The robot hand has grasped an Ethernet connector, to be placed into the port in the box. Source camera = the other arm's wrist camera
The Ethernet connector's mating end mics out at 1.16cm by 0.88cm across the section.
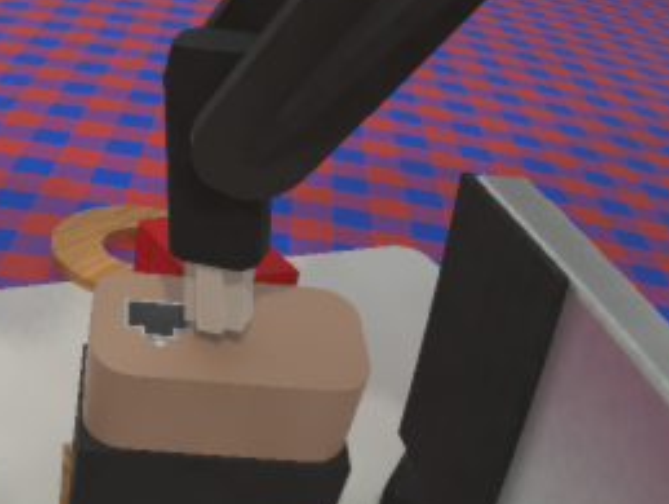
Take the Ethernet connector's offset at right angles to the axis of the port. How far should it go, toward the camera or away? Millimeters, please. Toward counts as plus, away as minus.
-1 mm
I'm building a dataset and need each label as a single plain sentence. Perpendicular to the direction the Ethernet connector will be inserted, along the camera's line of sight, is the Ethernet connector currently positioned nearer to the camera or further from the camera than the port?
It is positioned nearer to the camera.
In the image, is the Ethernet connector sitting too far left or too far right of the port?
Right
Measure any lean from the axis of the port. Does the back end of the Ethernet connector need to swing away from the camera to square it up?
No
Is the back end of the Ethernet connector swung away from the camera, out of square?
Yes
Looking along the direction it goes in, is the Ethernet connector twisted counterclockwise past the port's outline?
No.
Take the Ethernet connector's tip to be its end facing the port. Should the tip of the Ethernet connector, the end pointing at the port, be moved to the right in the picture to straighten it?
No
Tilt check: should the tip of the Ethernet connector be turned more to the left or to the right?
left
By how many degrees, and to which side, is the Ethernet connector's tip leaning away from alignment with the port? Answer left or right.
9 degrees, right
